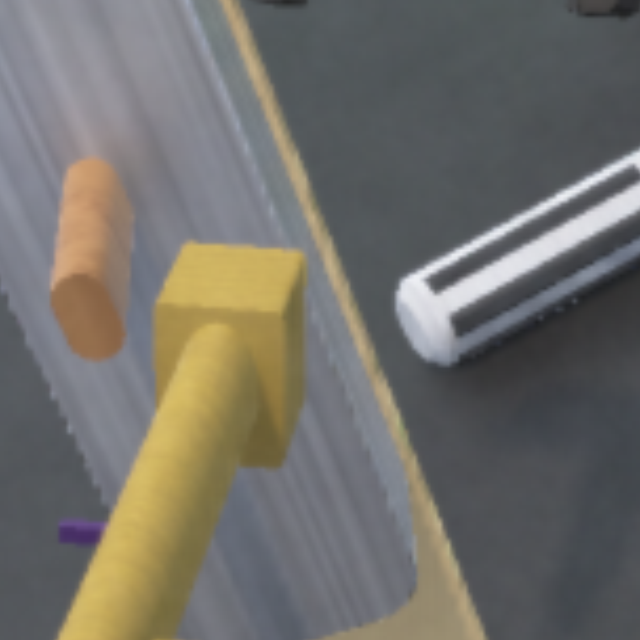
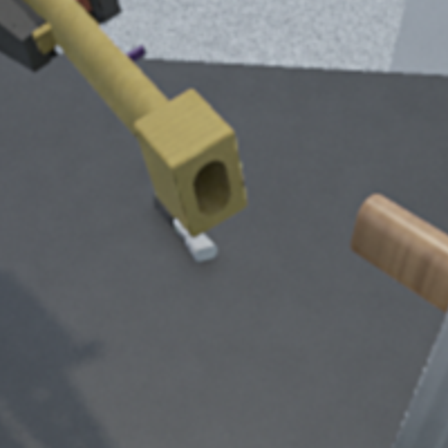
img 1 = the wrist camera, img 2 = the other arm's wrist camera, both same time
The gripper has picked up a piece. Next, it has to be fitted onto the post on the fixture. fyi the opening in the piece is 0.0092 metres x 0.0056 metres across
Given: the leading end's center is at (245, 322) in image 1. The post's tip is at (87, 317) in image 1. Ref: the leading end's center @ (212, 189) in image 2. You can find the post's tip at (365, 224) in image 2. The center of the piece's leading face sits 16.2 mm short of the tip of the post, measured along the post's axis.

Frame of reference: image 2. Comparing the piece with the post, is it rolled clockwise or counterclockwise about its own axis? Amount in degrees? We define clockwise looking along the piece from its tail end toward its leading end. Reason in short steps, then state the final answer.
Across its leading end, its midline runs from (182, 207) to (242, 171)
Matched to the post, that would run from (181, 196) to (242, 181)
So it's rolled about 20° clockwise
So: 20 deg clockwise
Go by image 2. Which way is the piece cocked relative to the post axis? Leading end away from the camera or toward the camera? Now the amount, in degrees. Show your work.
Leading end at (212, 189)
50 mm back along its center line: (69, 27)
If it were straight, that would be at (29, 62)
The difference has a component of 20.5 px away from the camera
At about 5.23 px/mm, that's 20.5 / 5.23 = 3.9 mm
Its tail end leans asin(3.9 / 50) = 4° that way, so its leading end points toward the camera
So: 4 deg toward
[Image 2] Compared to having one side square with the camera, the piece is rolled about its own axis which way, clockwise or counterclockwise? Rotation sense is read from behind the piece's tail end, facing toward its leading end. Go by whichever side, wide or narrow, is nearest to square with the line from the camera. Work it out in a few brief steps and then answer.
Across its leading end, its midline runs from (182, 207) to (242, 171)
Square to the camera, that would run from (187, 215) to (238, 161)
So it's rolled about 21° counterclockwise
So: counterclockwise
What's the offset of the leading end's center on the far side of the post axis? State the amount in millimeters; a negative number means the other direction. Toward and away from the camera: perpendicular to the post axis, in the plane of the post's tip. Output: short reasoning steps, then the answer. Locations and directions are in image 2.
Image 2: leading end at (212, 189), post at (365, 224)
Image 1: leading end at (245, 322), post at (87, 317)
Let g be the gap along the axis, d the offset away from image 2's camera, and s the offset downward in image 2
s ≈ 7.4 mm
In image 2 it looks 21.2 mm out along the axis: 0.87 g - 0.49 d + 0.02 s = 21.2
In image 1 it looks -1.0 mm out along the axis: 0.47 g + 0.8 d + 0.38 s = -1.0
Solving: g = 16.2 mm, d = -14.3 mm
So: -14.3
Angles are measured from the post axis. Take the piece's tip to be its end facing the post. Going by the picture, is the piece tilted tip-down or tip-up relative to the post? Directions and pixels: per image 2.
tip-down
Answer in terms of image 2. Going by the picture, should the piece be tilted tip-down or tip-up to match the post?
tip-up
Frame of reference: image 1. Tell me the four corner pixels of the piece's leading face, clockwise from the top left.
(181, 240), (306, 249), (306, 402), (186, 393)
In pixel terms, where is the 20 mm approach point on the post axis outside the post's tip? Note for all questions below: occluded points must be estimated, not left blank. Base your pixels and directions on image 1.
(76, 432)
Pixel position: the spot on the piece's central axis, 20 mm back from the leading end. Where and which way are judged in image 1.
(197, 440)
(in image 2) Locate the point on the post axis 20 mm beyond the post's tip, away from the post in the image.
(272, 165)
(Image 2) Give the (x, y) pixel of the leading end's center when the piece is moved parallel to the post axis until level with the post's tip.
(290, 243)
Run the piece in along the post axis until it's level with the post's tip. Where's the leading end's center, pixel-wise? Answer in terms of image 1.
(244, 235)
